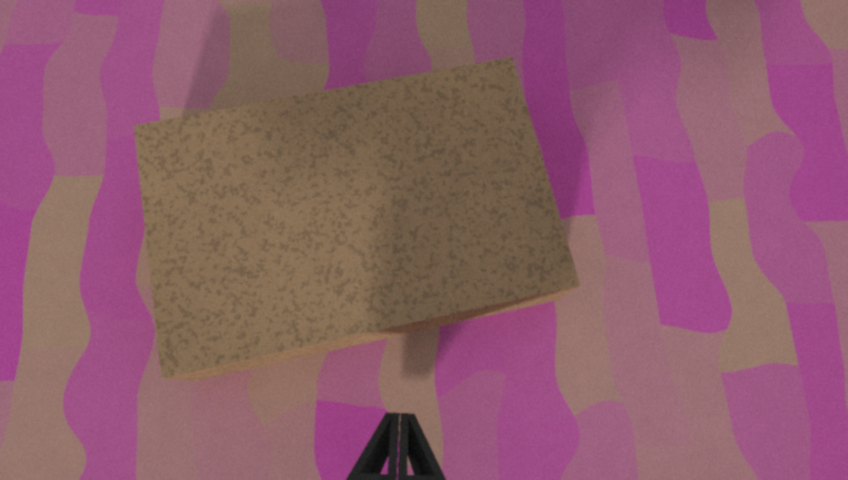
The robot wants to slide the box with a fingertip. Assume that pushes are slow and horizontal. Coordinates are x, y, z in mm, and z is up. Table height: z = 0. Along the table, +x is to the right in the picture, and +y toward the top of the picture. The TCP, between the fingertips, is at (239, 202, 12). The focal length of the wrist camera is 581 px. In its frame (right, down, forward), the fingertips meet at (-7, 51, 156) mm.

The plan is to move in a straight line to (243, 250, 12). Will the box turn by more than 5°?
Yes.

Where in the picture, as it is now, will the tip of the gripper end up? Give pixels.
(416, 257)

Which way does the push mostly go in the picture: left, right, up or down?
up

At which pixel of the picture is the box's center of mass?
(355, 217)

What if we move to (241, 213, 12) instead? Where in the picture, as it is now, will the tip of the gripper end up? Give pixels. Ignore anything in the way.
(410, 387)

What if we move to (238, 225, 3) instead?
(399, 346)
